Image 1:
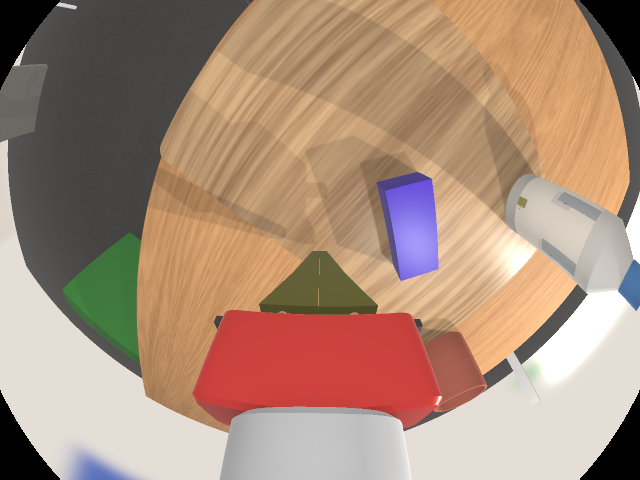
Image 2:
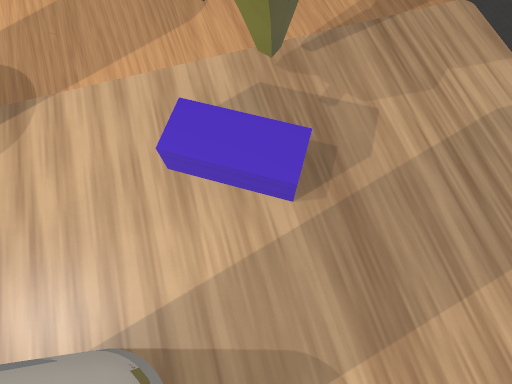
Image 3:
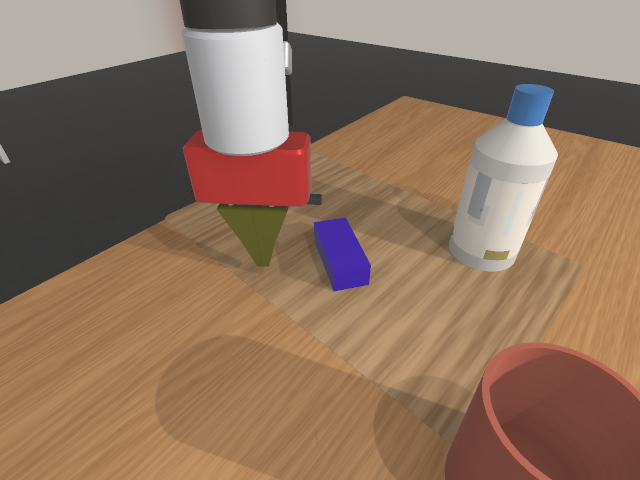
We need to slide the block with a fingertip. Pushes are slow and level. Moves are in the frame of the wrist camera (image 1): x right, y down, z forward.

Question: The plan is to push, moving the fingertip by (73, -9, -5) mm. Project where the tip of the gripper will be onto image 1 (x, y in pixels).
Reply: (408, 245)

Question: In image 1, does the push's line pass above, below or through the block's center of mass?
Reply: Below it

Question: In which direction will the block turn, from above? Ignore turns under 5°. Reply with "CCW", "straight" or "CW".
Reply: CCW

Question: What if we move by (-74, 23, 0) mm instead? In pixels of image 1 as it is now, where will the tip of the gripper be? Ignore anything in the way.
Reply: (232, 281)

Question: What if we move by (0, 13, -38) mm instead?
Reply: (319, 281)

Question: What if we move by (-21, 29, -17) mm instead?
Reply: (290, 296)

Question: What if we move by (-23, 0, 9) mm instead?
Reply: (292, 255)
